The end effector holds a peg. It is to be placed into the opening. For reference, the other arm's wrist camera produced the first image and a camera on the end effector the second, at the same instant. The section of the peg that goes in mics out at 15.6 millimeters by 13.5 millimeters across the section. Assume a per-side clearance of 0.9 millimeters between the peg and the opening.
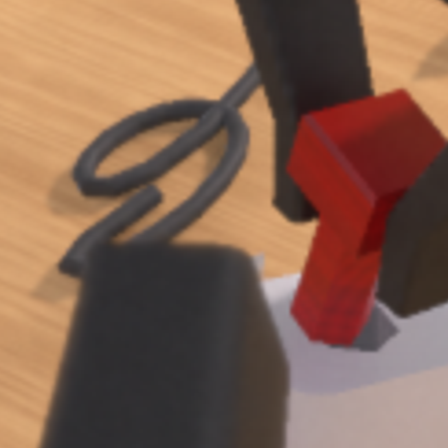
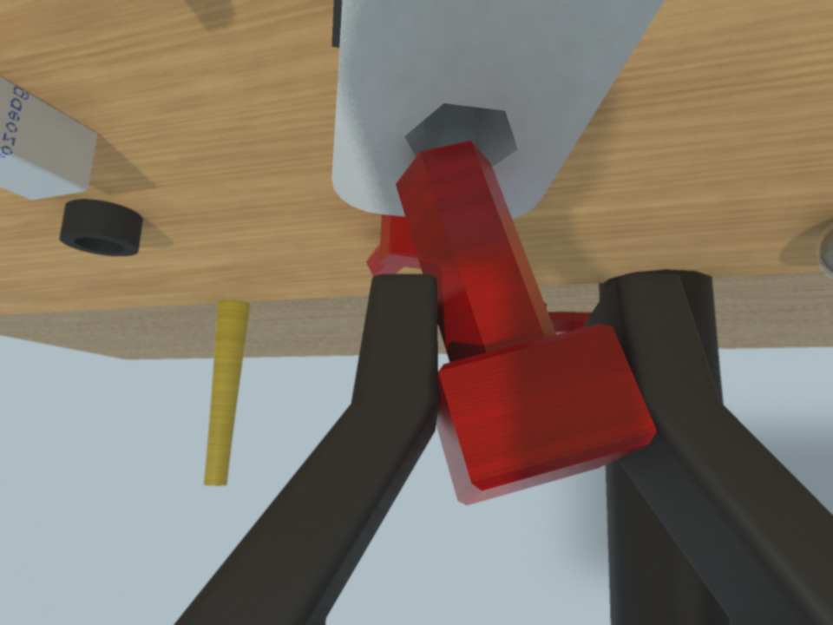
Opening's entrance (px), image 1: [354, 325]
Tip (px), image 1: [328, 316]
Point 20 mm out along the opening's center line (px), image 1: [365, 240]
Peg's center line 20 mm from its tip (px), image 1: [352, 248]
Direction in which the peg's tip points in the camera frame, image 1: [-0.31, 0.61, 0.73]
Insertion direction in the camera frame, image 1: [-0.16, 0.78, 0.60]
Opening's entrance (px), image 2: [462, 143]
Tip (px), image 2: [443, 173]
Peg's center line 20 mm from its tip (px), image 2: [481, 285]
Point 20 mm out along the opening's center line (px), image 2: [466, 259]
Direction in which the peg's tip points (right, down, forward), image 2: [-0.26, -0.89, 0.37]
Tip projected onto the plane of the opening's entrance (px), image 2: [443, 162]
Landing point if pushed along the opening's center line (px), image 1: [327, 325]
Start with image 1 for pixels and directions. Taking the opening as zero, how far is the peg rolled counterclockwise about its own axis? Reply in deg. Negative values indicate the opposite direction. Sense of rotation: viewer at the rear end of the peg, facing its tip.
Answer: 9.5
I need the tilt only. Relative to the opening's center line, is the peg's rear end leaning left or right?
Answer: Right
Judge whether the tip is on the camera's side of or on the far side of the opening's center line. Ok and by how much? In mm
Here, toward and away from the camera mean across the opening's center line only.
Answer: 0.9 mm to the camera's side
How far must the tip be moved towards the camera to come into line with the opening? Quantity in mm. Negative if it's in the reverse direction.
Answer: -0.9
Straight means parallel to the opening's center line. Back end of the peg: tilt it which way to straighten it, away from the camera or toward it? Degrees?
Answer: Away from the camera, 12.5°
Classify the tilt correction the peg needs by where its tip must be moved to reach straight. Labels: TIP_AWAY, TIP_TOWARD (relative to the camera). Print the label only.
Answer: TIP_TOWARD
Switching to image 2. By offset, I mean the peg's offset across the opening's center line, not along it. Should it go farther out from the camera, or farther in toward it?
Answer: Farther in toward the camera, 4.3 mm.
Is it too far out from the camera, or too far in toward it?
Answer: Too far out from the camera, 4.3 mm.
